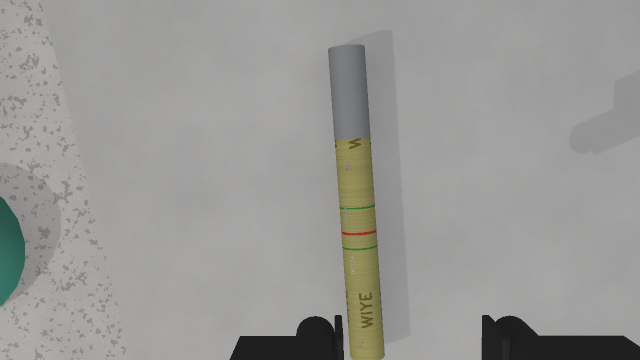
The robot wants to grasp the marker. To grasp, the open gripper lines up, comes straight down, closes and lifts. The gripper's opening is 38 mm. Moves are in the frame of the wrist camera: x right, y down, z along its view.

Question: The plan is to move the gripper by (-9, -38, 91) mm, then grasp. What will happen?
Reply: It's held firmly, and lifts cleanly.

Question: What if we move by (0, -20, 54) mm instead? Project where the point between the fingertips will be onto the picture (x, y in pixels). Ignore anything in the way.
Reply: (385, 239)

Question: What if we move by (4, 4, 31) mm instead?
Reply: (404, 320)

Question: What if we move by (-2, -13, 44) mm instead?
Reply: (383, 261)
